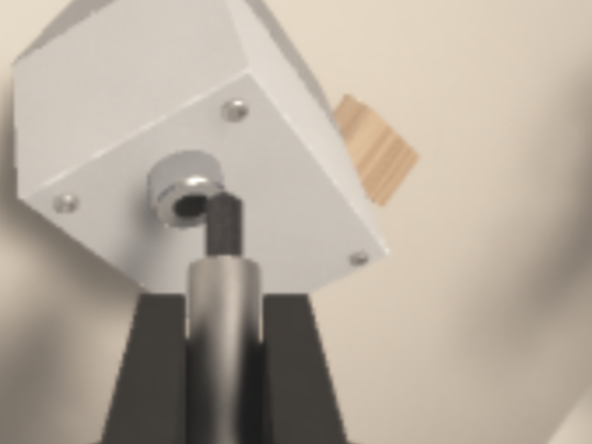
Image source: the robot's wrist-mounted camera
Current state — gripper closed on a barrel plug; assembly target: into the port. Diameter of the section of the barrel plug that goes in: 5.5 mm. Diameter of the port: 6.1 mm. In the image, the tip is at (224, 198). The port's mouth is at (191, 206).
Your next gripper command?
Swing the barrel plug's back end 13.4° right and 11.0° toward the camera, pivoting on its tip. Shift the barrel plug 0.0050 m left and 0.0063 m away from the camera. Then guide it straight in.
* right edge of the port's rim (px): (210, 201)
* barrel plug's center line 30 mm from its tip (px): (224, 403)
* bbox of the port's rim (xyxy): [172, 193, 211, 218]
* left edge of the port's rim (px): (172, 210)
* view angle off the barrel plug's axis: 63.9°
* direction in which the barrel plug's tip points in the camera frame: [0.00, -0.88, 0.47]
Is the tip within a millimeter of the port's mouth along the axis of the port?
no
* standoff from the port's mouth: 0.0050 m
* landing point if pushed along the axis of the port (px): (217, 172)
